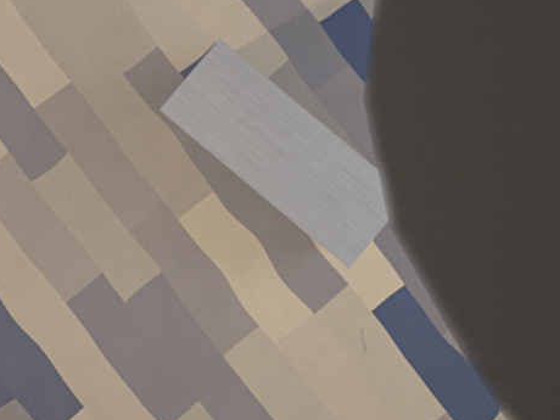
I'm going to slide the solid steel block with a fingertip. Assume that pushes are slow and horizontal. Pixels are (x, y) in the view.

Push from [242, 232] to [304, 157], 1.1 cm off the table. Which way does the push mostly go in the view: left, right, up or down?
up

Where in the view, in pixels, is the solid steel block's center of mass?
[286, 149]

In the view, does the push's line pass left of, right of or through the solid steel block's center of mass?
Right of it

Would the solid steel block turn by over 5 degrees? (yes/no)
yes
